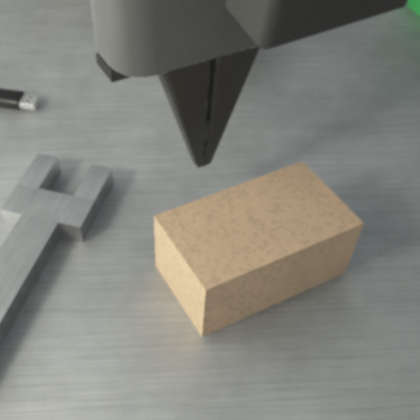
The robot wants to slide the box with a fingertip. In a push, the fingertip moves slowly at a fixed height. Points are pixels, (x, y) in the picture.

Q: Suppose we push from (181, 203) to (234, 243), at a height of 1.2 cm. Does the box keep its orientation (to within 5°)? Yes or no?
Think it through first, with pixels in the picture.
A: In the picture, it goes mostly right.
The center of mass is at (254, 245). Projected to the push's height, it's at (252, 255).
The push's line passes through the center of mass.
Pushing right, through the center of mass, slides it with almost no turn.
Answer: Yes
